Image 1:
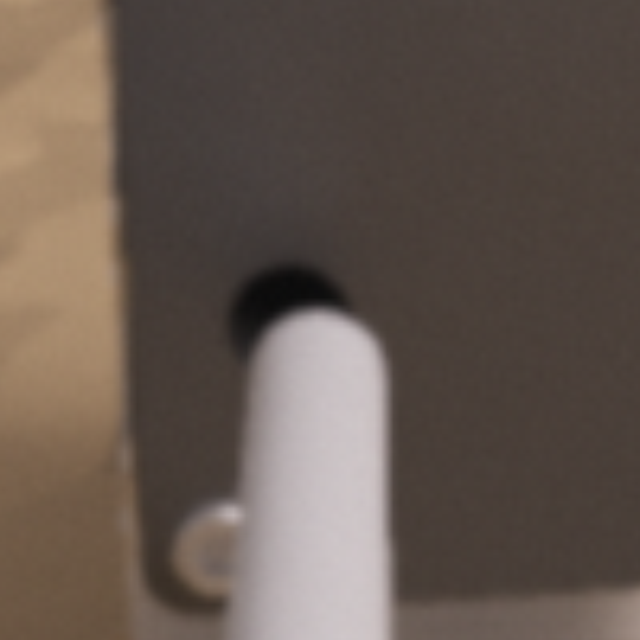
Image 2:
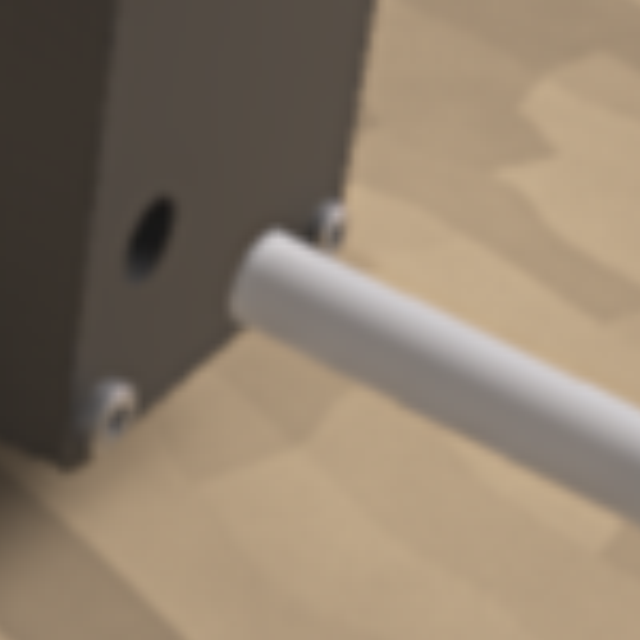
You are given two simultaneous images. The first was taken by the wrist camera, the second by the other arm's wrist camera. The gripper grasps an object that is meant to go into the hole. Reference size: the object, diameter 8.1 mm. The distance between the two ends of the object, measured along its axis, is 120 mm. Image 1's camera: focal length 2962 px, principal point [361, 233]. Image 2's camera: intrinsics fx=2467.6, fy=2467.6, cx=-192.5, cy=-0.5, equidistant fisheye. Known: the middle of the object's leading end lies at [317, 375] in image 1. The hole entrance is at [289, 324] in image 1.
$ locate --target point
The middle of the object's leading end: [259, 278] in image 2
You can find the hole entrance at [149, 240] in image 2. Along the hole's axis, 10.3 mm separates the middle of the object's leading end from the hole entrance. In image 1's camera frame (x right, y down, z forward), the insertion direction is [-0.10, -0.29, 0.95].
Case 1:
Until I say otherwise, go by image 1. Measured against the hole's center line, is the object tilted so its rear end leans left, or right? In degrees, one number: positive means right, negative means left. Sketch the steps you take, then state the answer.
Tip at [317, 375]
30 mm back along its center line: [309, 576]
If it were straight, that would be at [365, 565]
The difference has a component of 57.7 px left
At about 18.92 px/mm, that's 57.7 / 18.92 = 3.0 mm
Its rear end leans asin(3.0 / 30) = 6° that way, so its tip points right
So: -6
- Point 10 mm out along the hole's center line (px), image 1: [301, 374]
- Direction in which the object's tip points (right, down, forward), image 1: [0.00, -0.31, 0.95]
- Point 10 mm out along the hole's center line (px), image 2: [250, 281]
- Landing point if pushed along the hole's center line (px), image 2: [155, 236]
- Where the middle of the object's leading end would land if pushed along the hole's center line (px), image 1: [304, 323]
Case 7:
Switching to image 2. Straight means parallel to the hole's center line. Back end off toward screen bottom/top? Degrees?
Toward screen bottom, 4°
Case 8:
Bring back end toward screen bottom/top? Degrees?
Toward screen top, 4°
